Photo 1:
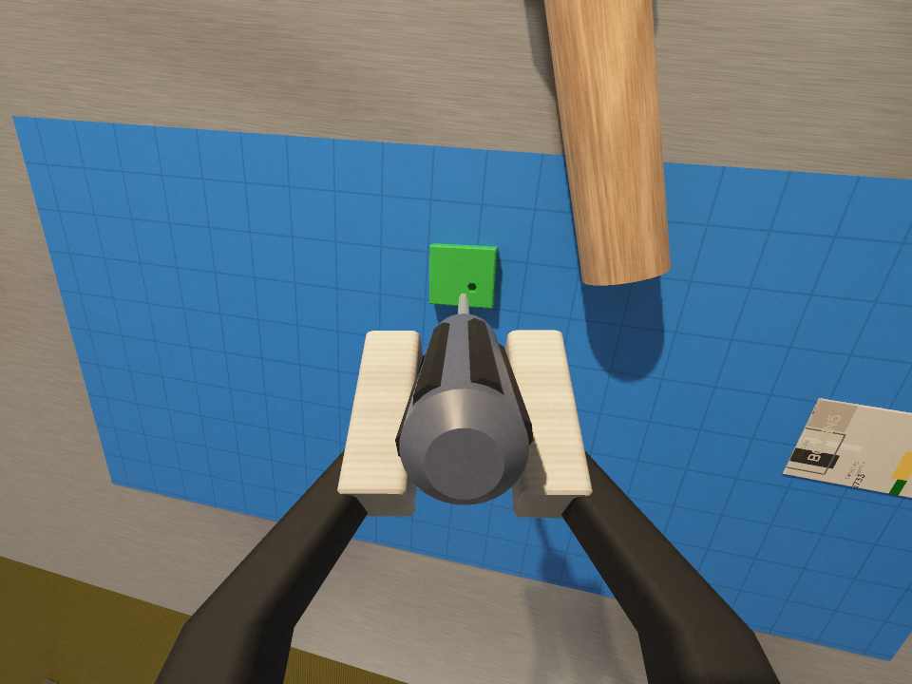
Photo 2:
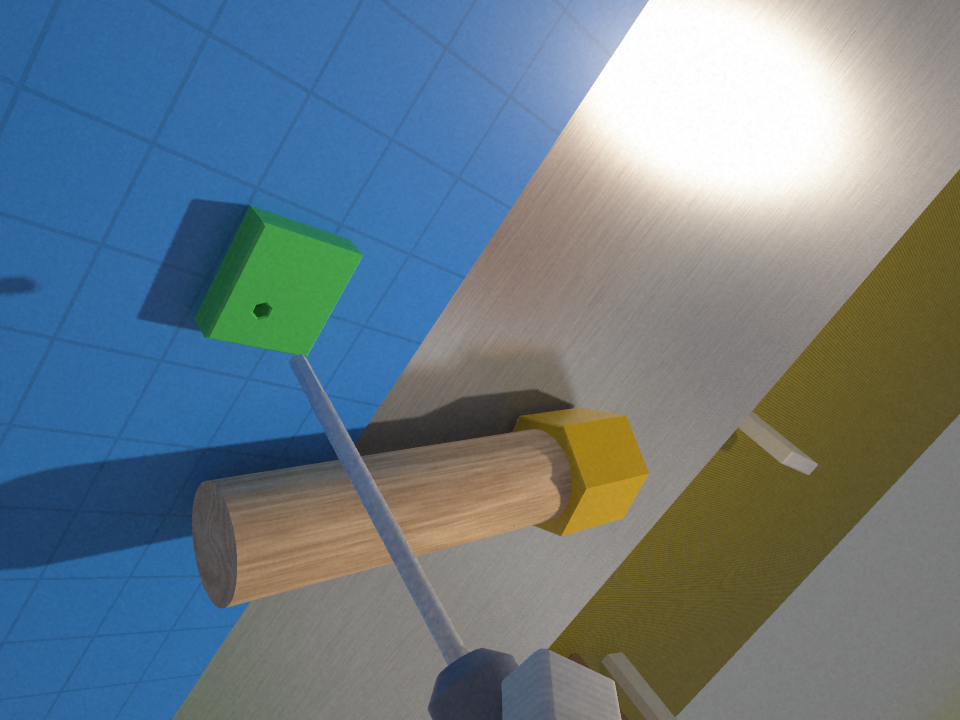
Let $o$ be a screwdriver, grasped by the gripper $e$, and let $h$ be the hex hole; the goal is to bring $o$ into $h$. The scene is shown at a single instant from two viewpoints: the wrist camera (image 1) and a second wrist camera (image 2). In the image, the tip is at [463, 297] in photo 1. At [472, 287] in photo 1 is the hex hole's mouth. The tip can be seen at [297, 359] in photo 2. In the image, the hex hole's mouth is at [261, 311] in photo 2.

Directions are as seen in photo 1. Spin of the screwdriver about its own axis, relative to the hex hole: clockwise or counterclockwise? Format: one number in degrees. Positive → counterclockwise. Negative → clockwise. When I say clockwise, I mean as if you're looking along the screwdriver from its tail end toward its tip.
3
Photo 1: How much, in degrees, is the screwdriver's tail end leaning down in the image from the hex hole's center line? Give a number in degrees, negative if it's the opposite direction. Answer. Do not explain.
-4
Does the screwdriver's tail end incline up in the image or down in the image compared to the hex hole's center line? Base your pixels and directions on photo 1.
Up
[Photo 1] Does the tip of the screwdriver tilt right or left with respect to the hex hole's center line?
Left
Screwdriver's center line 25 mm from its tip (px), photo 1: [463, 310]
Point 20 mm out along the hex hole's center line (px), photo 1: [464, 298]
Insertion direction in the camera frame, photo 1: [0.19, -0.33, 0.93]
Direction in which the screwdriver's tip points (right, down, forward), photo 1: [0.02, -0.26, 0.96]
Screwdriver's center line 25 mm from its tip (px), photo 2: [351, 460]
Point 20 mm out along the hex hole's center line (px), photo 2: [299, 367]
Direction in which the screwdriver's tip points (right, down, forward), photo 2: [-0.50, -0.70, 0.50]
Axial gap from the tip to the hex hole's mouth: 18.1 mm
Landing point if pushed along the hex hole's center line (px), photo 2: [262, 309]
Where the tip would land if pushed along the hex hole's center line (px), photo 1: [470, 287]
